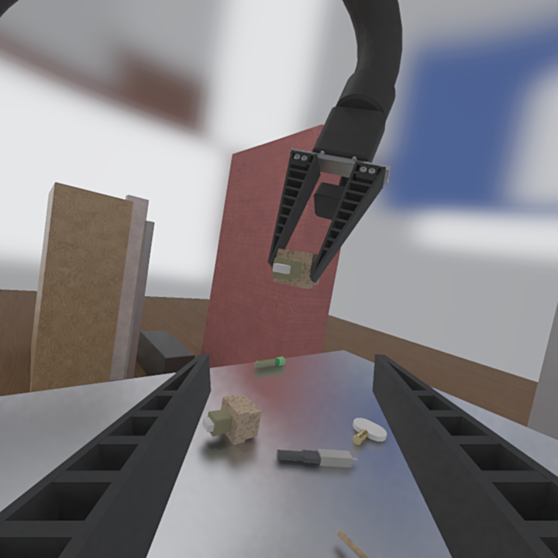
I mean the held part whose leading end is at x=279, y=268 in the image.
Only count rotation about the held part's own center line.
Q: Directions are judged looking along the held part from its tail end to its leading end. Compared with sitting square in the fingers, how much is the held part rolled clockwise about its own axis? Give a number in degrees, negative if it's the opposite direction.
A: 8.3
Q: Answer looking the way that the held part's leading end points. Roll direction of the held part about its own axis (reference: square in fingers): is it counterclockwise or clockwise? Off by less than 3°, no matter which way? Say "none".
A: Clockwise
